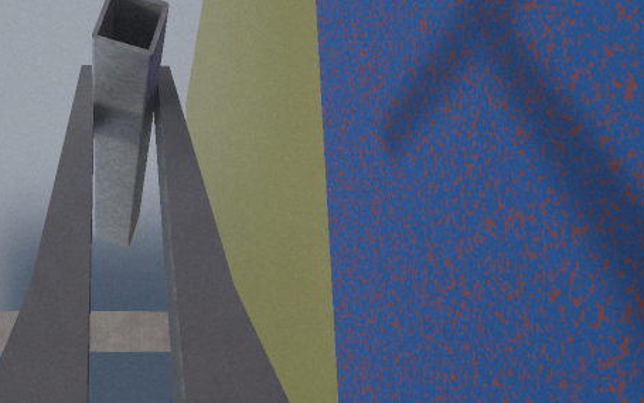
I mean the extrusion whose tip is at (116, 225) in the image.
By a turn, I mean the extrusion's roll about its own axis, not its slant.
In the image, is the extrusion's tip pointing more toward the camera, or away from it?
away

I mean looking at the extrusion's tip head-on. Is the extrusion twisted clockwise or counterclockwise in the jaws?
counterclockwise

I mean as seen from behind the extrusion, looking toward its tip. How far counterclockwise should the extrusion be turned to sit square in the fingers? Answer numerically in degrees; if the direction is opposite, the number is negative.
18

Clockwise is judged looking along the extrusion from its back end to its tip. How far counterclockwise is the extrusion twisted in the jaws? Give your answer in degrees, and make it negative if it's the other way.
-18

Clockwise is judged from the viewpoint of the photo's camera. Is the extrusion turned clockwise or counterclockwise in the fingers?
clockwise
